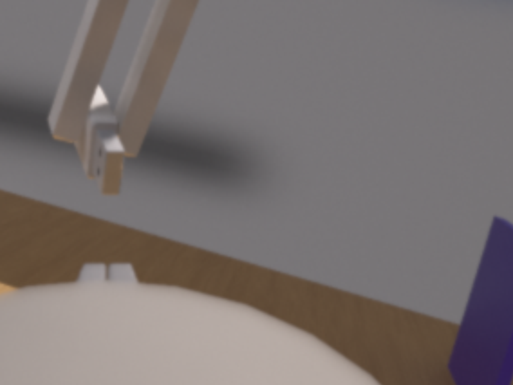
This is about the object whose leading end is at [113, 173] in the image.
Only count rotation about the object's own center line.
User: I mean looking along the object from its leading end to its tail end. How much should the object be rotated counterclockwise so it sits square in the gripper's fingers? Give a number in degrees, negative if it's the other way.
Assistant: -14
